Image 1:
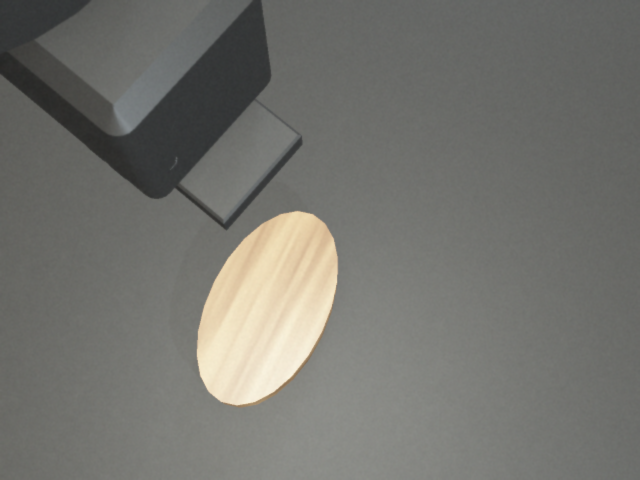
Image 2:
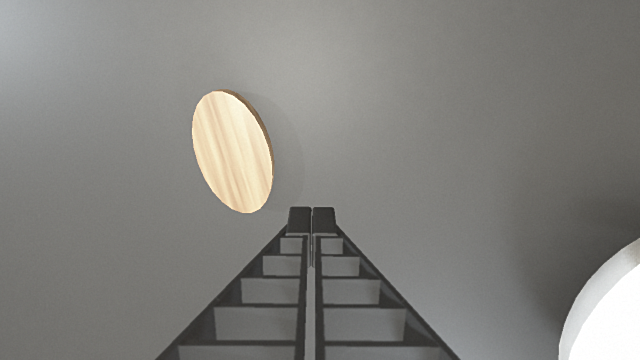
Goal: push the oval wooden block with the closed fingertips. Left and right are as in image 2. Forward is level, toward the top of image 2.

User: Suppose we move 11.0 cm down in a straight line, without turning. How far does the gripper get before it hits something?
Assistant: About 10.4 cm
